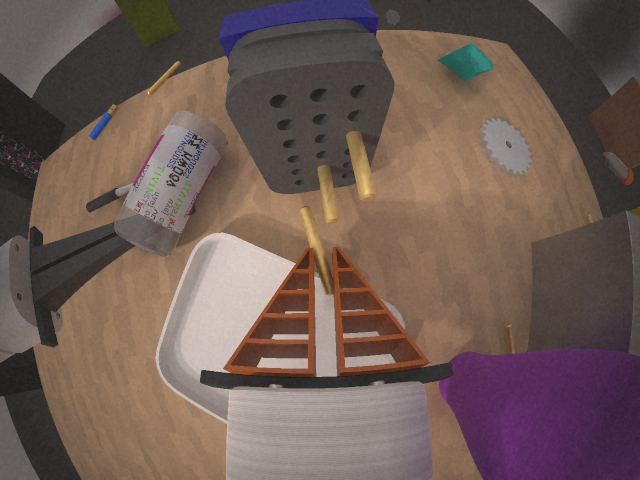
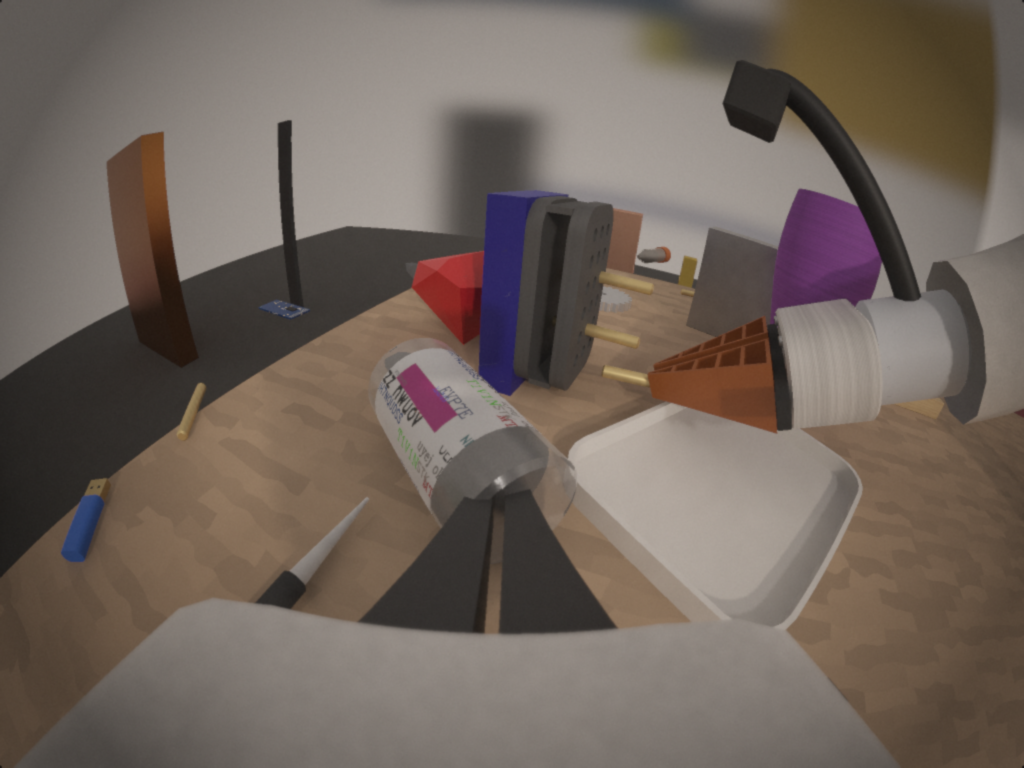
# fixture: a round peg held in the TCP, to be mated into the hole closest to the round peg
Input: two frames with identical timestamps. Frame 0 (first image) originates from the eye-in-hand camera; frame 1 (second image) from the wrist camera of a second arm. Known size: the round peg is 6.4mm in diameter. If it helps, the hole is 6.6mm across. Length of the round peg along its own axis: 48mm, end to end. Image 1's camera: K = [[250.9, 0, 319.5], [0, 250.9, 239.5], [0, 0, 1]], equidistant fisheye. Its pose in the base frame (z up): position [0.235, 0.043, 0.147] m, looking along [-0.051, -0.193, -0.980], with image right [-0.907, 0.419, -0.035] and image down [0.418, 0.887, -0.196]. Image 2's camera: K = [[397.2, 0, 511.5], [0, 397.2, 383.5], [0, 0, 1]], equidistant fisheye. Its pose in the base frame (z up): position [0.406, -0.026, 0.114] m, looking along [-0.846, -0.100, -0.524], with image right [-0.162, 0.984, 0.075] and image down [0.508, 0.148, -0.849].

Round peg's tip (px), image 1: (304, 207)
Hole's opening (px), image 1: (300, 182)
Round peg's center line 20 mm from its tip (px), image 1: (315, 242)
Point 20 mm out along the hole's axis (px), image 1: (305, 216)
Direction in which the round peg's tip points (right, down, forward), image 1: [-0.29, -0.94, 0.19]
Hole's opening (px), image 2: (575, 360)
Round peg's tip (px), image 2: (602, 370)
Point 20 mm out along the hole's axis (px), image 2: (612, 371)
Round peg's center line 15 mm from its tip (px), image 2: (630, 376)
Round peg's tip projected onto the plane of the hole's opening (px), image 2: (575, 362)
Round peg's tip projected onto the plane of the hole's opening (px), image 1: (301, 183)
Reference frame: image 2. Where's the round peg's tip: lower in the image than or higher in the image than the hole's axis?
Lower
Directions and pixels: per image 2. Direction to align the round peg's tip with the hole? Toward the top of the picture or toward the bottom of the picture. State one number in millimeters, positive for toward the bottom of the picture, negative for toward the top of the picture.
-1.2
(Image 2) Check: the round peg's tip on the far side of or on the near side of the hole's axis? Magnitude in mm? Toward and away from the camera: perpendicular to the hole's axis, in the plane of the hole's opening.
Far side, 0.9 mm
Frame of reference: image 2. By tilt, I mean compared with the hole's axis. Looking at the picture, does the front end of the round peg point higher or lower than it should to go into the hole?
lower
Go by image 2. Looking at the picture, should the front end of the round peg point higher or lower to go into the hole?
higher
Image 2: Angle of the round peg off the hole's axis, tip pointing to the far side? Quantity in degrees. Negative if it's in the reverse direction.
-7.9
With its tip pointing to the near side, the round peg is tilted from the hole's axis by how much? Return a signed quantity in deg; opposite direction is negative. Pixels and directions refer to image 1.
-0.3
